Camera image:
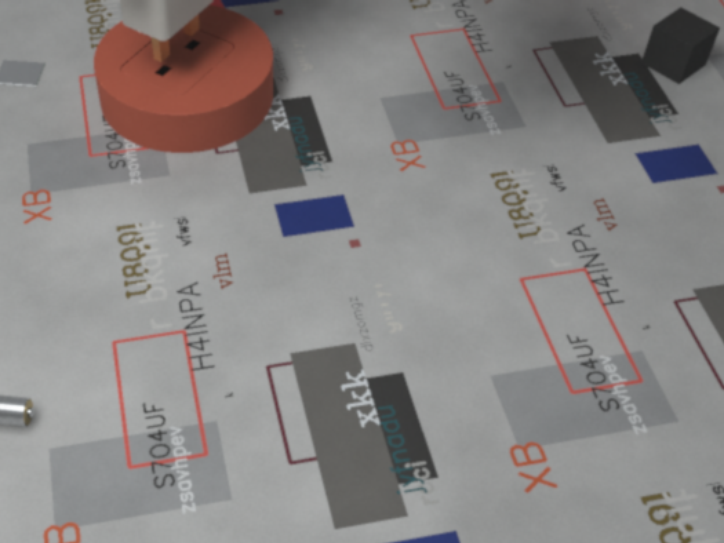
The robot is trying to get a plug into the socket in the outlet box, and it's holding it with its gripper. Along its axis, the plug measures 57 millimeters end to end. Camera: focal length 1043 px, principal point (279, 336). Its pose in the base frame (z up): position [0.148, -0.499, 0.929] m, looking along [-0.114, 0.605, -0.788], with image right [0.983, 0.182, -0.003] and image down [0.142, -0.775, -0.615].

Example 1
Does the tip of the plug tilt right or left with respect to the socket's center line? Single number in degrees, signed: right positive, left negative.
0

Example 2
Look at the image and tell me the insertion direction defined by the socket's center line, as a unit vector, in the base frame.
[0.00, 0.00, -1.00]

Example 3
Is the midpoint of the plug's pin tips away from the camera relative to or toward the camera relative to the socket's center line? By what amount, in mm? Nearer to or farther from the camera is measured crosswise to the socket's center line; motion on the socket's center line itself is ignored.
Toward, 1 mm

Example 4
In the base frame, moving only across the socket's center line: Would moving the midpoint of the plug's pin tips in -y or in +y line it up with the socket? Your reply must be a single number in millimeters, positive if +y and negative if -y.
+1
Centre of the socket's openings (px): (178, 57)
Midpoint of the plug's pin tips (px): (177, 44)
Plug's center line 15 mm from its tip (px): (174, 15)
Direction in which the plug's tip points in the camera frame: [0.00, 0.62, 0.79]
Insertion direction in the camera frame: [0.00, 0.62, 0.79]
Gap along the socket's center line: 8 mm
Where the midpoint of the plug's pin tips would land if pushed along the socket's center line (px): (178, 59)
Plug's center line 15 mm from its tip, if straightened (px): (174, 15)
